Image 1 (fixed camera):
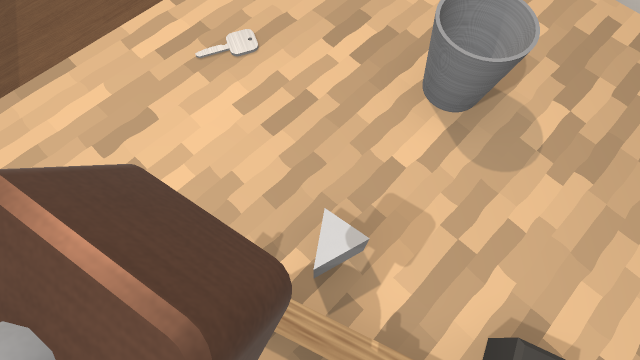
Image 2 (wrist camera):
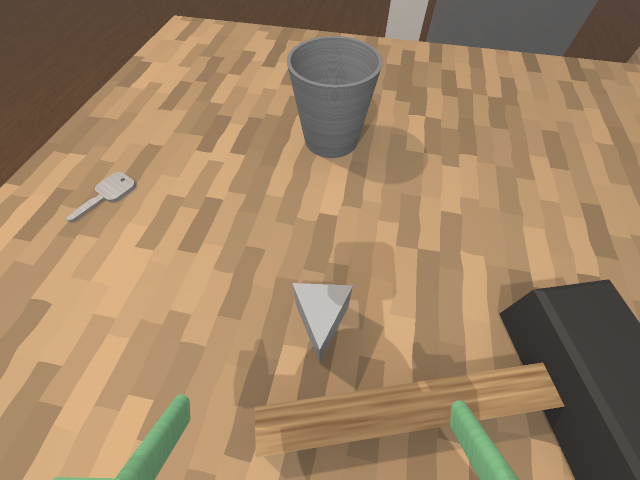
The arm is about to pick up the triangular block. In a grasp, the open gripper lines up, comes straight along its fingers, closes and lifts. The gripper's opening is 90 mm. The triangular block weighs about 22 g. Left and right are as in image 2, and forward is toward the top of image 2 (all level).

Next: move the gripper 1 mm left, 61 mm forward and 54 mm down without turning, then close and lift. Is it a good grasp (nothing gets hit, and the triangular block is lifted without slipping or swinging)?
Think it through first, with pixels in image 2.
Open fingertips: (243, 300) and (394, 303)
Their height above the table: 29 mm
Way in: clear.
The fingers overlap it by 14 mm from their tips.
Width at the pads: 28 mm
Once gripped, the pads press on it about 25° from head-on.
Weight: about 22 g
Center of mass: (321, 314)
The pads can hold that.
Answer: Yes.

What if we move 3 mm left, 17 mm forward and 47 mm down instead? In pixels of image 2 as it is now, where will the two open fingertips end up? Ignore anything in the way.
(224, 376) and (402, 380)

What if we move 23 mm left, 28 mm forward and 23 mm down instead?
(171, 342) and (366, 346)

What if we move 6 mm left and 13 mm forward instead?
(182, 368) and (425, 373)

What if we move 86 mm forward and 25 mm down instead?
(240, 238) and (400, 241)

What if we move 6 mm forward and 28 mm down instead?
(216, 396) and (423, 401)

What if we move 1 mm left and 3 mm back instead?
(187, 418) and (449, 424)
